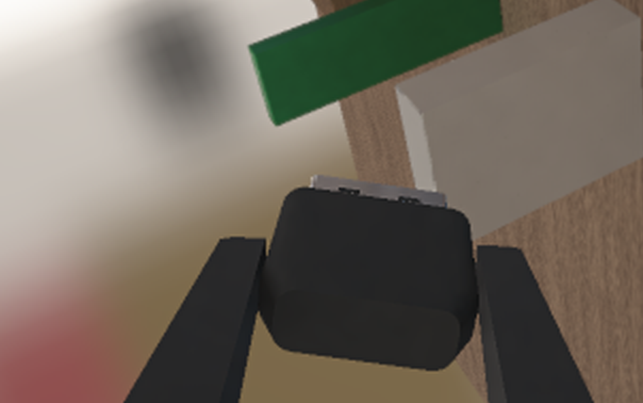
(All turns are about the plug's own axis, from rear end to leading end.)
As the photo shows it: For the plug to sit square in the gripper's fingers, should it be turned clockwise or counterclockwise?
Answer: Counterclockwise

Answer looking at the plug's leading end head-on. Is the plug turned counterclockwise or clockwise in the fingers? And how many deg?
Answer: 6 degrees counterclockwise

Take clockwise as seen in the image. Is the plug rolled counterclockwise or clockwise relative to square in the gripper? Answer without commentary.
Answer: Clockwise
